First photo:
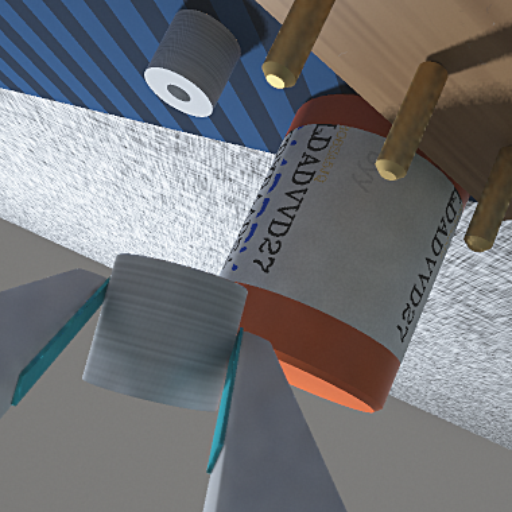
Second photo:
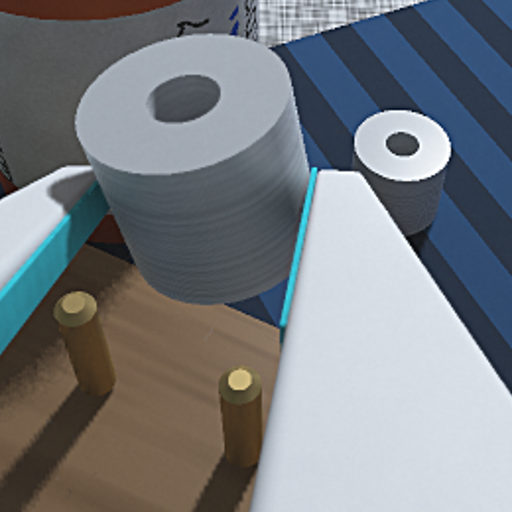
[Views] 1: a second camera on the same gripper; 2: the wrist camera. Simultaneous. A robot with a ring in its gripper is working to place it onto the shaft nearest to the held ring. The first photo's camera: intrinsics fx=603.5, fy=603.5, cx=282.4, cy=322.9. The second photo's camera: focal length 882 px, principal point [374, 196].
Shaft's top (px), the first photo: [275, 81]
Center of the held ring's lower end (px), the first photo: [183, 273]
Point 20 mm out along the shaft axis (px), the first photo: [229, 176]
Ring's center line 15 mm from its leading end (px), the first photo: [160, 359]
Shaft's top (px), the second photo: [239, 379]
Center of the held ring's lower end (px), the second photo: [226, 231]
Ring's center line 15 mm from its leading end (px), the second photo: [197, 140]
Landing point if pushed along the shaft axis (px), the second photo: [237, 386]
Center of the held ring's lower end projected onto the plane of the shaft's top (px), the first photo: [278, 79]
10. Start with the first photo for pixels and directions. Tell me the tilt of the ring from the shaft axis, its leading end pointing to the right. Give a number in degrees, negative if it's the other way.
-11
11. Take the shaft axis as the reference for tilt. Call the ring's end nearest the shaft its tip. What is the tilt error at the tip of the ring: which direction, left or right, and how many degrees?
Left, 11°
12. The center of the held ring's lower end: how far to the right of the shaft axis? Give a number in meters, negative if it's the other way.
0.0003
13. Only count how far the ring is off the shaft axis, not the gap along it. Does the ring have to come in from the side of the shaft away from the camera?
No
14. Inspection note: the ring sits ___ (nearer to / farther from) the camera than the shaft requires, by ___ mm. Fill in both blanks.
Nearer to, 1.1 mm
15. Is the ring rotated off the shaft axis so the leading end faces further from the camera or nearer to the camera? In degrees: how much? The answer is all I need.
Nearer, 3°
